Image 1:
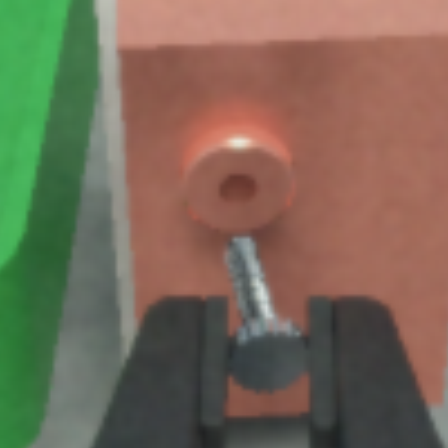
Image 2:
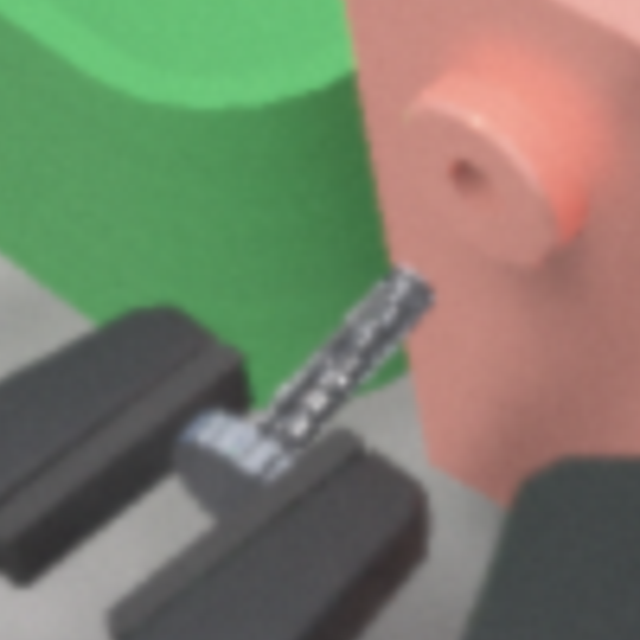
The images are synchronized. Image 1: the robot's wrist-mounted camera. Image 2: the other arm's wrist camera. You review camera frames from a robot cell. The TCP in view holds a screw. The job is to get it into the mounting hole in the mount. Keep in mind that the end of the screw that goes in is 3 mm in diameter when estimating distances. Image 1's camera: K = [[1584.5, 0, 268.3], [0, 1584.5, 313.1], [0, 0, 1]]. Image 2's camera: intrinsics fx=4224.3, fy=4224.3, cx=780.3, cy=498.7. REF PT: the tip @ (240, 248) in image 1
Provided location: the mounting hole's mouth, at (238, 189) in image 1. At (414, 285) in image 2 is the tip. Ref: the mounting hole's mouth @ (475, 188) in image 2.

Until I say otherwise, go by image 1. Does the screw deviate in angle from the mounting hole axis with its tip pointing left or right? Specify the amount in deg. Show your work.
Tip at (240, 248)
10 mm back along its center line: (257, 317)
If it were straight, that would be at (247, 317)
The difference has a component of 10.0 px right
At about 11.32 px/mm, that's 10.0 / 11.32 = 0.9 mm
Its tail end leans asin(0.9 / 10) = 5° that way, so its tip points left
Final answer: 5 degrees left

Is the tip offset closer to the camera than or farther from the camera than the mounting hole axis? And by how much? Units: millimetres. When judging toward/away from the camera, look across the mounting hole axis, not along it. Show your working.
Image 1: tip at (240, 248), mounting hole at (238, 189)
Image 2: tip at (414, 285), mounting hole at (475, 188)
Let g be the gap along the axis, d the offset away from image 1's camera, and s the offset to the right in image 1
s ≈ -0.5 mm
In image 1 it looks 5.5 mm out along the axis: 0.59 g + 0.81 d = 5.5
In image 2 it looks 5.8 mm out along the axis: 0.88 g + 0.36 d - 0.31 s = 5.8
Solving: g = 5.2 mm, d = 3.0 mm
Final answer: 3.0 mm farther

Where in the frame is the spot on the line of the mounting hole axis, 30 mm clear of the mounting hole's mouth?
(263, 408)

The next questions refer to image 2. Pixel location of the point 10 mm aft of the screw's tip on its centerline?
(299, 412)

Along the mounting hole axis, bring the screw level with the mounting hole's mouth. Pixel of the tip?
(478, 226)

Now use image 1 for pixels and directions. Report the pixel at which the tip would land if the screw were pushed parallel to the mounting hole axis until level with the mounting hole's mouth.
(236, 215)

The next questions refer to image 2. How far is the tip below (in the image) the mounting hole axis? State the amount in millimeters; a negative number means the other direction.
+1.6

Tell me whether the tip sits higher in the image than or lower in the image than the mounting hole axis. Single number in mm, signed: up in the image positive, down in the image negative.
-1.6
